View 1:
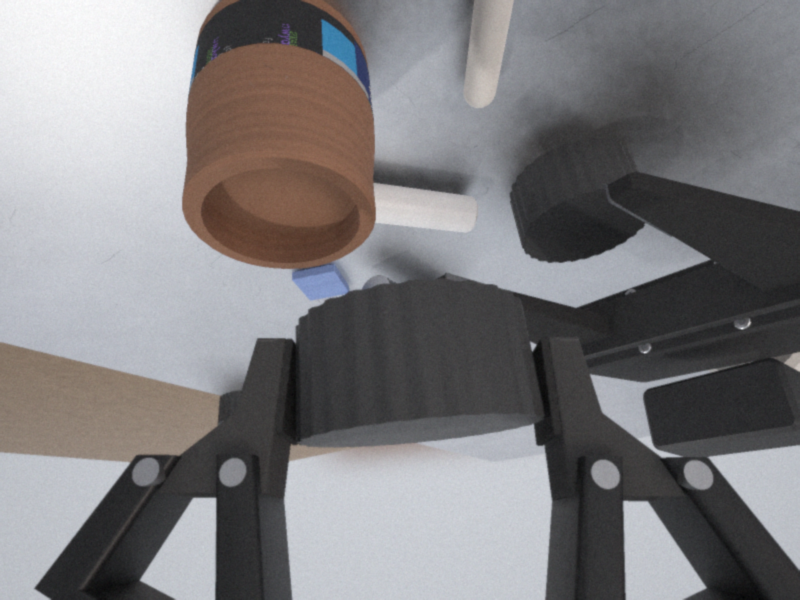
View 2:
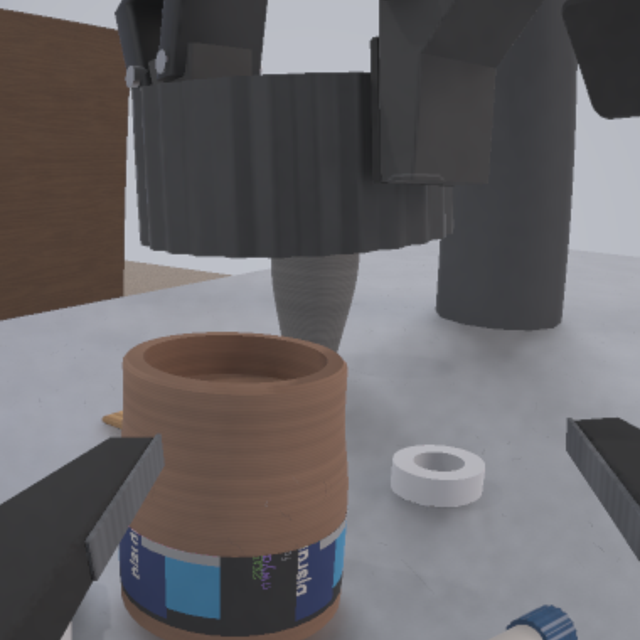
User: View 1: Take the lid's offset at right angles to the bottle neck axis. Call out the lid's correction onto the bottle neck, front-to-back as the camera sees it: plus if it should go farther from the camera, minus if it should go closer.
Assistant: -2 mm

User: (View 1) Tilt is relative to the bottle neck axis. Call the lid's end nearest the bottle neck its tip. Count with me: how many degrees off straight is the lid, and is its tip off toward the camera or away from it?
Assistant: 5.4 degrees, toward the camera.

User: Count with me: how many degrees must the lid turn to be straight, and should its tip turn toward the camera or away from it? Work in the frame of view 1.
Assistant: 5.4 degrees, away from the camera.

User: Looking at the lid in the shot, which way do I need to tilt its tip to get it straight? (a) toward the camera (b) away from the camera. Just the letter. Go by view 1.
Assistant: b

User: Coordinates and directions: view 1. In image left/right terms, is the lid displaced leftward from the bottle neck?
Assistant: No

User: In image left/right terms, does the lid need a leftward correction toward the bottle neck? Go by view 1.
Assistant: Yes
